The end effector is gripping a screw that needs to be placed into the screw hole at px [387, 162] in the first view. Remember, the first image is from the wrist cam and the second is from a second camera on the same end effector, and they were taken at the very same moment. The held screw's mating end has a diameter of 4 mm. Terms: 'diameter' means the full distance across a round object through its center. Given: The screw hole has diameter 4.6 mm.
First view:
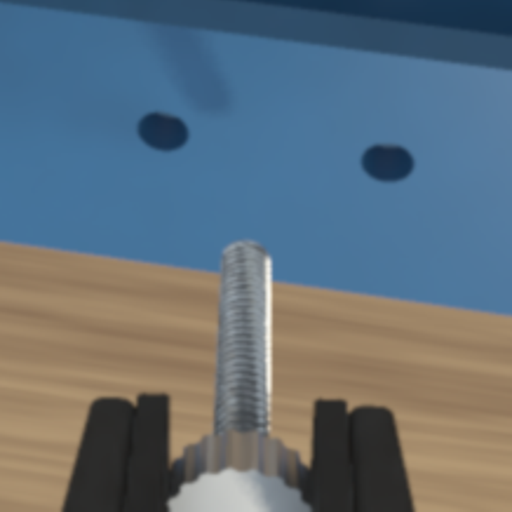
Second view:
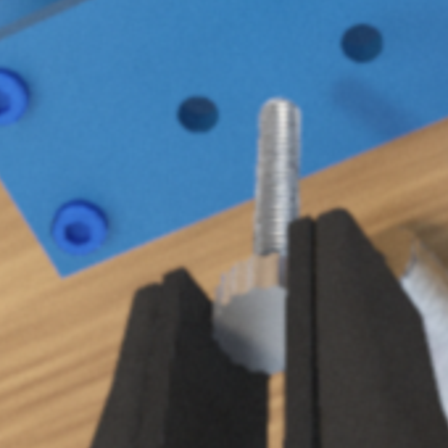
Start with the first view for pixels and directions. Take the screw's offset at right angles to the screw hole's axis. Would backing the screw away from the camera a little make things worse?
Yes
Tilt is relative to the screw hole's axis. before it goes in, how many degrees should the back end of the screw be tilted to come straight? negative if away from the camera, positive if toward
-9°
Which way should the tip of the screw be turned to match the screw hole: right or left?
Right
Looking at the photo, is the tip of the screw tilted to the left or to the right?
To the left.
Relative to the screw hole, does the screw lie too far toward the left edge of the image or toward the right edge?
It lies too far toward the left edge.
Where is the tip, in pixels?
(245, 258)
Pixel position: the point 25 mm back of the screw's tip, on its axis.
(239, 507)
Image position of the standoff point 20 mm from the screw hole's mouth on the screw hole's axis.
(378, 349)
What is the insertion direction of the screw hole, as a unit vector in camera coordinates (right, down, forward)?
[0.13, -0.57, 0.81]
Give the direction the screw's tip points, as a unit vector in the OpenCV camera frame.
[0.03, -0.45, 0.89]
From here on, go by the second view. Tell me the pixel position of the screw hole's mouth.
(198, 114)
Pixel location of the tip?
(280, 113)
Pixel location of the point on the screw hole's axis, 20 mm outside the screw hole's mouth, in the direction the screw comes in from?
(182, 221)
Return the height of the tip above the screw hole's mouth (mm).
11 mm
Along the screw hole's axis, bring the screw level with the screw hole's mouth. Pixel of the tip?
(280, 61)
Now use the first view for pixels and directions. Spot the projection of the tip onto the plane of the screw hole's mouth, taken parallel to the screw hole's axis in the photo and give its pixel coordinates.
(260, 160)
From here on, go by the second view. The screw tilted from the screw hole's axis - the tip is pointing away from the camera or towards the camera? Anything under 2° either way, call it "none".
towards
